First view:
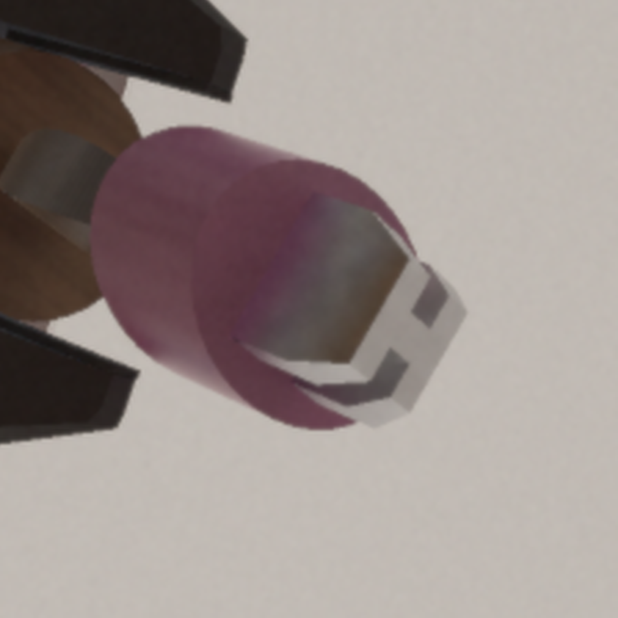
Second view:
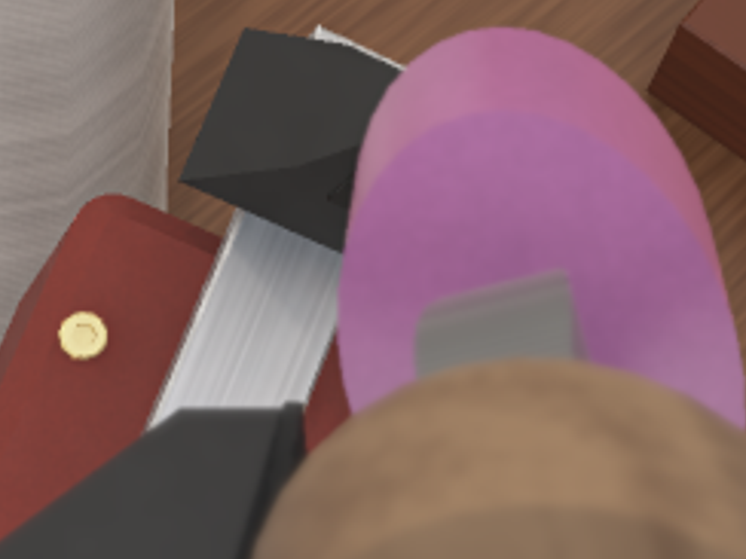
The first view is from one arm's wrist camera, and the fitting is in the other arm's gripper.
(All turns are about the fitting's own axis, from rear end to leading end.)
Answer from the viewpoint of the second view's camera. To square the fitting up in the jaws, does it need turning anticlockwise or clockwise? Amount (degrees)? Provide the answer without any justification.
Clockwise, 14°
